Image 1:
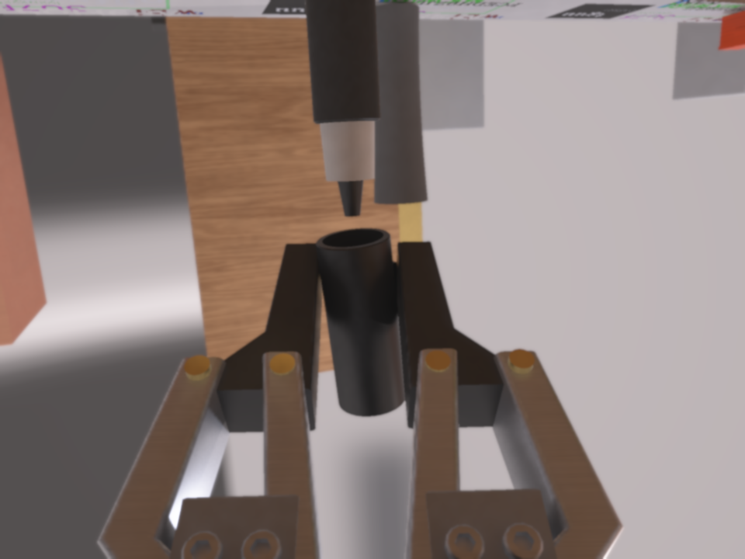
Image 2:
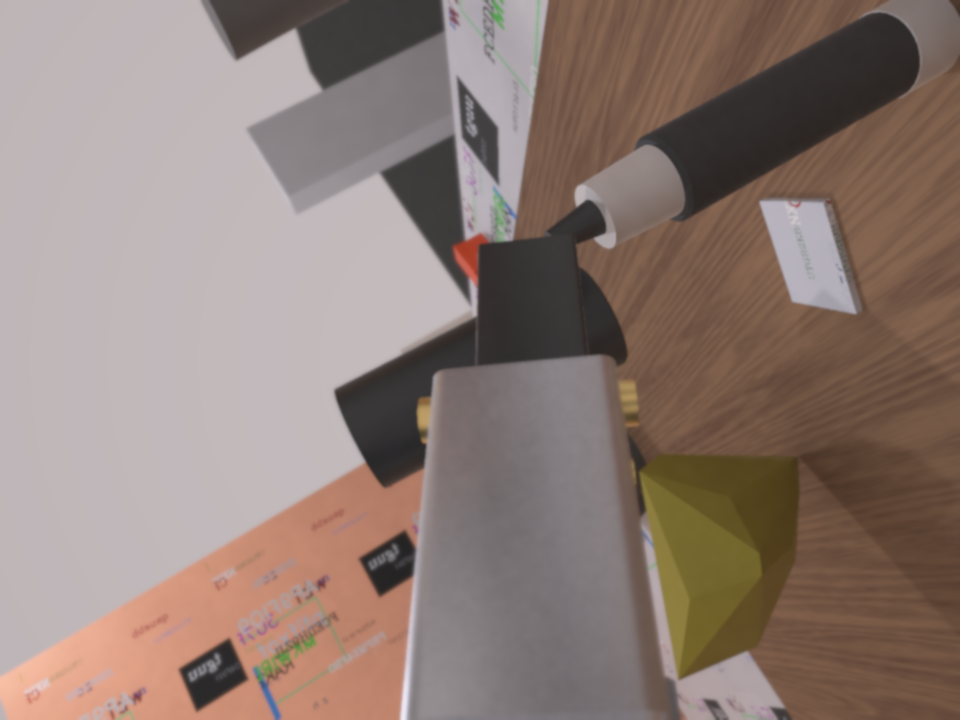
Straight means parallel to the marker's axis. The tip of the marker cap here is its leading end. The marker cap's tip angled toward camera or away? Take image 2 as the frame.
toward

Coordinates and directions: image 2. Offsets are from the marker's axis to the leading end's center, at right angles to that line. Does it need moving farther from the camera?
Yes.

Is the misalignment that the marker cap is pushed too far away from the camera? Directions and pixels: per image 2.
No

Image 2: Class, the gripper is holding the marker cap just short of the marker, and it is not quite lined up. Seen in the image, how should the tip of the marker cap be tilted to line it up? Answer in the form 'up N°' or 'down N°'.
up 3°

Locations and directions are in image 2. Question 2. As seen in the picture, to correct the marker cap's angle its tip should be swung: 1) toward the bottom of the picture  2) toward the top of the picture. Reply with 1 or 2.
2

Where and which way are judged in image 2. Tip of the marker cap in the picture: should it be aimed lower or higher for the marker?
higher

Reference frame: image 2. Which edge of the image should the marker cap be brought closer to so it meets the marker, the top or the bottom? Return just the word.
top

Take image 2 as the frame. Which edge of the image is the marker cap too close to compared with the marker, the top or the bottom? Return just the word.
bottom
